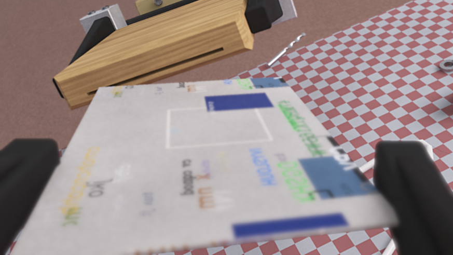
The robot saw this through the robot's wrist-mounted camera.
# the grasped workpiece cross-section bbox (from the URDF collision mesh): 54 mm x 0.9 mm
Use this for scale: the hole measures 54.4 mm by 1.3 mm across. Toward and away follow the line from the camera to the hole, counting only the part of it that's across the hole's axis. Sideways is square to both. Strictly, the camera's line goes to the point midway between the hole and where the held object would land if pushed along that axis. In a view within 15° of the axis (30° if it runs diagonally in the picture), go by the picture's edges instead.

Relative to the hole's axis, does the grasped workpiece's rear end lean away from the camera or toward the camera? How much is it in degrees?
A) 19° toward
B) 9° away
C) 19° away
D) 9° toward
D
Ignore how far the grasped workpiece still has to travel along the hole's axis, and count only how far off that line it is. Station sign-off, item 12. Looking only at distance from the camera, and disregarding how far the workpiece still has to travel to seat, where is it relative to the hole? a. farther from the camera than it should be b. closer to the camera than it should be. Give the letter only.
b
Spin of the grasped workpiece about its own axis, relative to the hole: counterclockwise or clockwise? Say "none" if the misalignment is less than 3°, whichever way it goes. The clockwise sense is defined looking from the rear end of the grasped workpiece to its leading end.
Clockwise
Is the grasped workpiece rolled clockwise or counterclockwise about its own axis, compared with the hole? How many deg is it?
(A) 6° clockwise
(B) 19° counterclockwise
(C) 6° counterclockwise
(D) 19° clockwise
D
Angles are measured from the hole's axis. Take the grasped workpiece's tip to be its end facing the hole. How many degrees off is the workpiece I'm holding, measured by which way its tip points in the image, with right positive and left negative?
-7°
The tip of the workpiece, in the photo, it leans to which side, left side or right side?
left
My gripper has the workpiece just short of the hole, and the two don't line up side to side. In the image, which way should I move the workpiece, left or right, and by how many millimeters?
Left, 12.6 mm
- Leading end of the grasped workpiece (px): (193, 83)
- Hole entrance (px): (154, 72)
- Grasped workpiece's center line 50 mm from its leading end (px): (202, 145)
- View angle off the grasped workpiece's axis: 15°
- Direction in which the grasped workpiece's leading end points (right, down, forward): [-0.18, -0.30, 0.94]
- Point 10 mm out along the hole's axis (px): (147, 80)
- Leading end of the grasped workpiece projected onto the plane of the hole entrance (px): (206, 54)
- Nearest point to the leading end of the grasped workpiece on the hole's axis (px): (130, 103)
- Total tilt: 12°
